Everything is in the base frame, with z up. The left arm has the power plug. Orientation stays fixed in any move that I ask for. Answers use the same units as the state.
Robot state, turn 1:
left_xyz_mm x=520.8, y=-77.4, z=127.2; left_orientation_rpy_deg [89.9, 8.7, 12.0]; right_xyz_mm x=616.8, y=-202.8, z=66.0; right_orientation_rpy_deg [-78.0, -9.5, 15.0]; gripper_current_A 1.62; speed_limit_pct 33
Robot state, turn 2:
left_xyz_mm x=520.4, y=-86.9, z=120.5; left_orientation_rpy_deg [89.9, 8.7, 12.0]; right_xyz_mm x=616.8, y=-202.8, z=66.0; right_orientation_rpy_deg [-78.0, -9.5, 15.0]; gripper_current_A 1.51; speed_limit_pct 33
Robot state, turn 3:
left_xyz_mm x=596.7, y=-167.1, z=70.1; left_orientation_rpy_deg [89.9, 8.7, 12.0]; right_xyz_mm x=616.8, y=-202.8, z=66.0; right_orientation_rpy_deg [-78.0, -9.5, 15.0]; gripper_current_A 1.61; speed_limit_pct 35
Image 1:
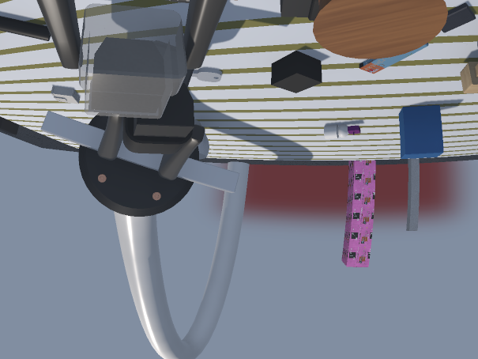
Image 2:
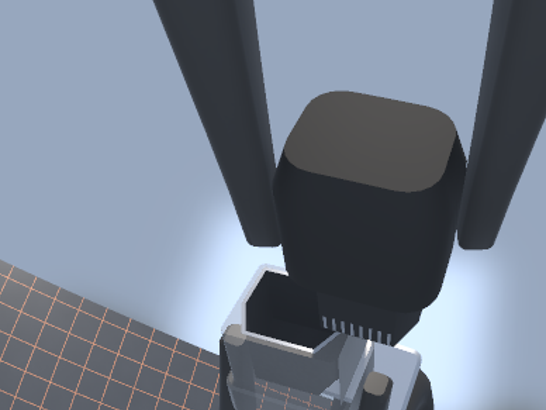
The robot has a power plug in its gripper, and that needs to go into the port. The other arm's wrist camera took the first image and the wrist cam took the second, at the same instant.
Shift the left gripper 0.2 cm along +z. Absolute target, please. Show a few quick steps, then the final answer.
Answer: Now at x=596.7, y=-167.1, z=70.1
Move by x=0.0, y=0.0, z=2.0
x: 596.7 + 0.0 = 596.7
y: -167.1 + 0.0 = -167.1
z: 70.1 + 2.0 = 72.1
=> x=596.7, y=-167.1, z=72.1
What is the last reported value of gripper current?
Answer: 1.61 A
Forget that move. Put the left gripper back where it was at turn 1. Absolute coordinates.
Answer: x=520.8, y=-77.4, z=127.2
